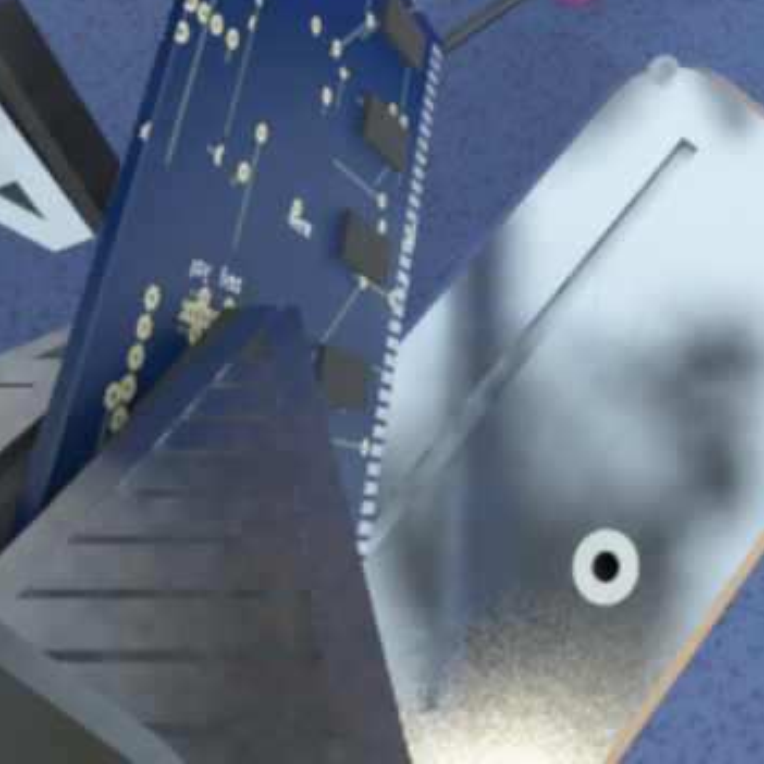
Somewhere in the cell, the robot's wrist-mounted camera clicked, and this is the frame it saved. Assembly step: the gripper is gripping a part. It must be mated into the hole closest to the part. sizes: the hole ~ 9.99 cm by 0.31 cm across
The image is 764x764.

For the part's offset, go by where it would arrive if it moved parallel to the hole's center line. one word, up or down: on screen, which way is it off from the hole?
up
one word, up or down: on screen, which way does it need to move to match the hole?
down
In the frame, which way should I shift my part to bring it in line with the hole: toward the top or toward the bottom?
bottom
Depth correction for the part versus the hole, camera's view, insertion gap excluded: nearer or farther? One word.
nearer
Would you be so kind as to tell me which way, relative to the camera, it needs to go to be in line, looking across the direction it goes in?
Toward the camera
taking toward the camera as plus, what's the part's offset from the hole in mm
-5 mm
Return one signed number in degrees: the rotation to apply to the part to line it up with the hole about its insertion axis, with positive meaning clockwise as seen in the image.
39
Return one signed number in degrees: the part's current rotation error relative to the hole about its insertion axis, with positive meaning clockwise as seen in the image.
-39
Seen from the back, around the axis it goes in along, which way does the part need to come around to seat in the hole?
Clockwise
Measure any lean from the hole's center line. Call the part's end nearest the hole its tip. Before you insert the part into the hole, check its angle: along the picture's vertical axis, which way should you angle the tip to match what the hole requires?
Up
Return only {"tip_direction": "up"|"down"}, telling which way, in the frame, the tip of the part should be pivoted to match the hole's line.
{"tip_direction": "up"}
